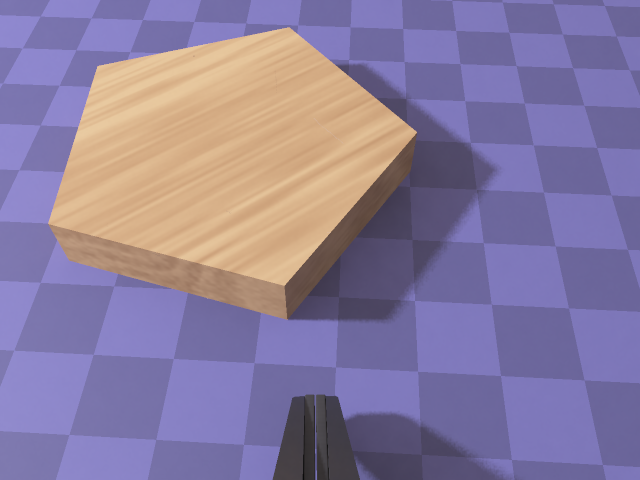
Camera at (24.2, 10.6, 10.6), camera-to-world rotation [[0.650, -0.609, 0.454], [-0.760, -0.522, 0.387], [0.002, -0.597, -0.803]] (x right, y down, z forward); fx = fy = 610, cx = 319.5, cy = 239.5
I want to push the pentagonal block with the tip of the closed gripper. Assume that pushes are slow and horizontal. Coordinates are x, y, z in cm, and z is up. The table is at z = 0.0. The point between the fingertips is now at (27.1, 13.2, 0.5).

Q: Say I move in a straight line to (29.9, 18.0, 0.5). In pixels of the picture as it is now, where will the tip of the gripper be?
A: (231, 180)

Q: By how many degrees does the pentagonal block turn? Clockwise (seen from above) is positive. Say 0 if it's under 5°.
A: 0
